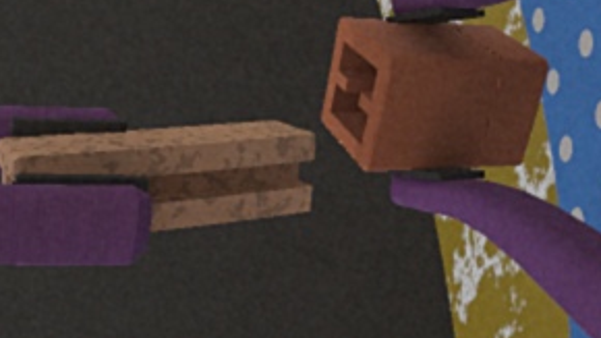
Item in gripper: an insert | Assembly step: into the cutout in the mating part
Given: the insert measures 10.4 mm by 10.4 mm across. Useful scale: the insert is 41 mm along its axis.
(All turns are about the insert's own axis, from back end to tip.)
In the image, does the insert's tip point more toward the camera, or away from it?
Away
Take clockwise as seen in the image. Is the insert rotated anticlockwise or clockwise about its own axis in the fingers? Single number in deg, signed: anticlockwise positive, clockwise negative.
+15
